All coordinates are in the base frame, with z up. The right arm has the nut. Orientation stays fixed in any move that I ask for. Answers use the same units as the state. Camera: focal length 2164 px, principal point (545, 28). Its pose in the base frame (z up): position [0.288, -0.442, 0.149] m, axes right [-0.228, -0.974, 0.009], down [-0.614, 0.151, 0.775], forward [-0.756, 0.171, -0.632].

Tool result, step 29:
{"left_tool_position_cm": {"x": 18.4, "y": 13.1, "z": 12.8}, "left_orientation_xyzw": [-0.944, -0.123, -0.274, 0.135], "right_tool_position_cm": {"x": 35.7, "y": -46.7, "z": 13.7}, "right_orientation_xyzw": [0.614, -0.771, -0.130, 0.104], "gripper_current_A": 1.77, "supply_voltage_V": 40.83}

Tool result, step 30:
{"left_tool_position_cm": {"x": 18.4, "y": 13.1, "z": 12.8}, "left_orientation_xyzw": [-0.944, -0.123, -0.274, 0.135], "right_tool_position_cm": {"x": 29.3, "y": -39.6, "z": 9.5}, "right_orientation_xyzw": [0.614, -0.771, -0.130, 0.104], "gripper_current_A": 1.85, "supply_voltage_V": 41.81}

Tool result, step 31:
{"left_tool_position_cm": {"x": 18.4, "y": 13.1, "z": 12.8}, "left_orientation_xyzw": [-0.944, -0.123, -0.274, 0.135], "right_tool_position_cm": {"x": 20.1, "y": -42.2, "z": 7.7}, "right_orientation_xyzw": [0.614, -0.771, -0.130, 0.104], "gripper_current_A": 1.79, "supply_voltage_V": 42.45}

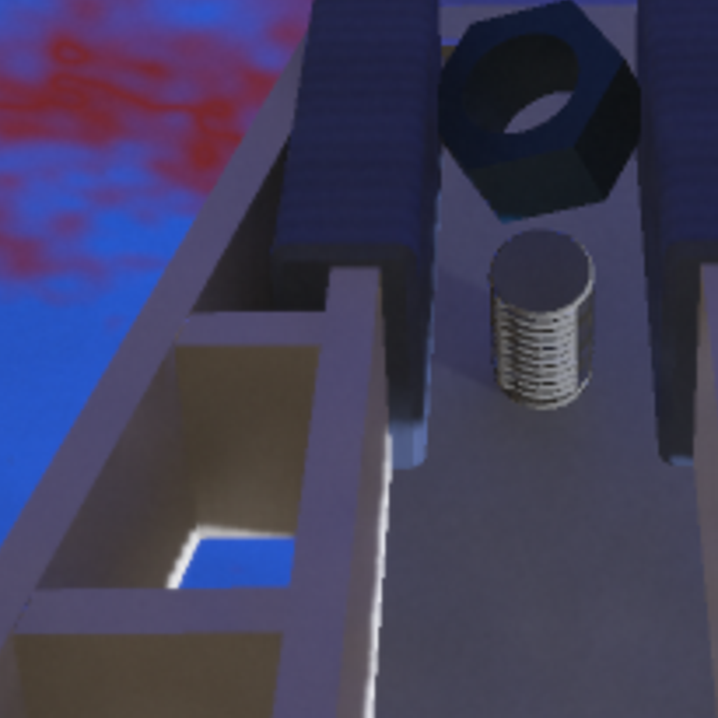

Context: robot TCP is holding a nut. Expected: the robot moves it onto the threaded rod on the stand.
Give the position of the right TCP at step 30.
{"x": 29.3, "y": -39.6, "z": 9.5}
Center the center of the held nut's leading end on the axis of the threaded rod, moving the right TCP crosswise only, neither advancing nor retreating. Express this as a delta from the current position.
{"x": 0.0, "y": 0.1, "z": 0.1}
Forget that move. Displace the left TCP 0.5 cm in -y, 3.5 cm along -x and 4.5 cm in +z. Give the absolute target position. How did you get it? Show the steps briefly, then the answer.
Now at {"x": 18.4, "y": 13.1, "z": 12.8}
Move by {"x": -3.5, "y": -0.5, "z": 4.5}
x: 18.4 - 3.5 = 14.9
y: 13.1 - 0.5 = 12.6
z: 12.8 + 4.5 = 17.3
Answer: {"x": 14.9, "y": 12.6, "z": 17.3}
